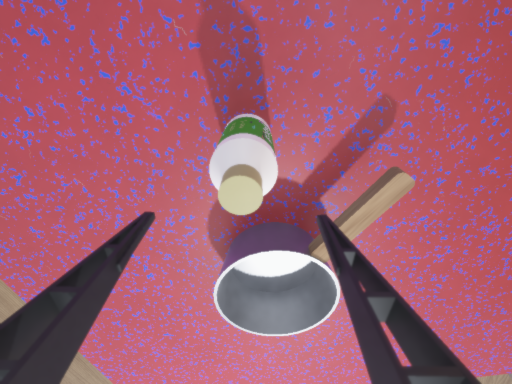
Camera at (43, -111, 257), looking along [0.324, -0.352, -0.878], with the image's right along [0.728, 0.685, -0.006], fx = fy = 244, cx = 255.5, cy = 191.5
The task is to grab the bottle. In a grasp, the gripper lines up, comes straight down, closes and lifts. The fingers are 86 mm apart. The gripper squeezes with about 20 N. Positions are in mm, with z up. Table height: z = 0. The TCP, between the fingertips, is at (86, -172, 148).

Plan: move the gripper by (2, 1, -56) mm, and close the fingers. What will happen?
It's held firmly, and lifts cleanly.

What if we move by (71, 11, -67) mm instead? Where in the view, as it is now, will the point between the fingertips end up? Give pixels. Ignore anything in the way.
(314, 211)

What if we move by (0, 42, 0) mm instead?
(294, 162)
